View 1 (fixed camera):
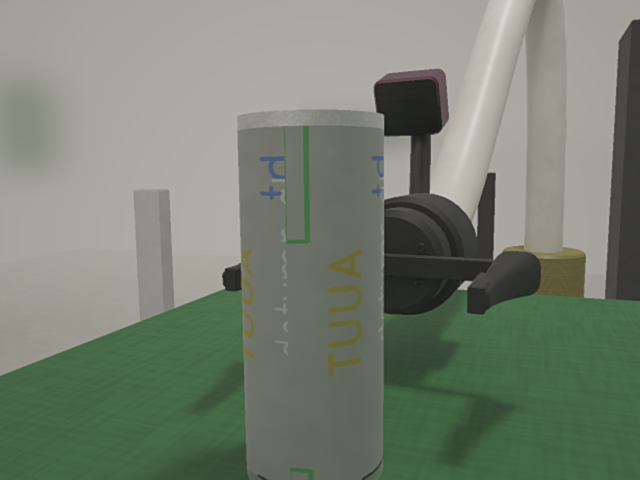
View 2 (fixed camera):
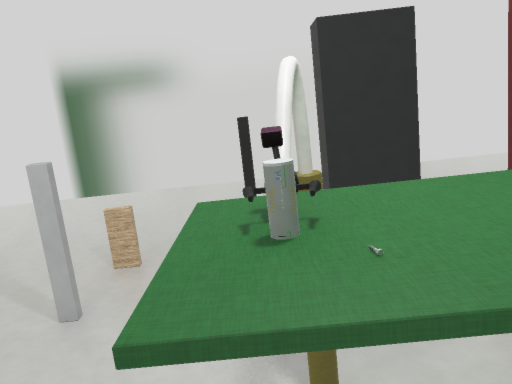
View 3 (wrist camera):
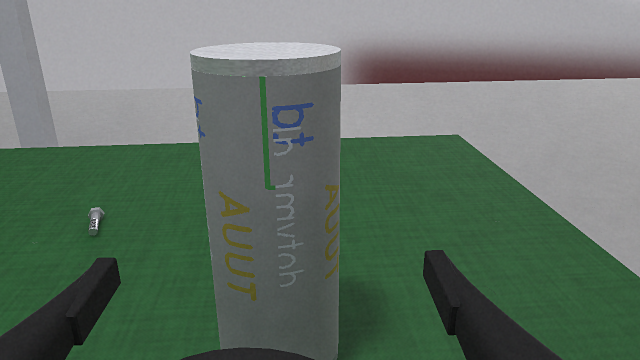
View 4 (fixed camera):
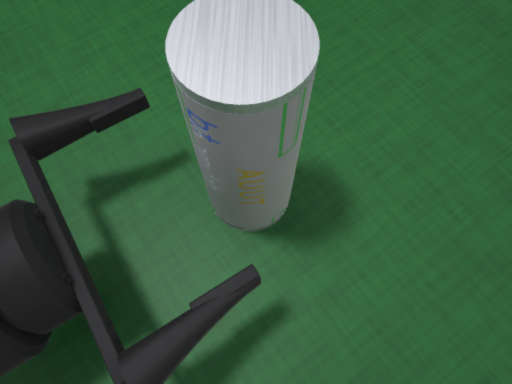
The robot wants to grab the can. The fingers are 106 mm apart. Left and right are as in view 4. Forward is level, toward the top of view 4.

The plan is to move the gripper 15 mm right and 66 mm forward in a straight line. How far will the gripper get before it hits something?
About 40 mm
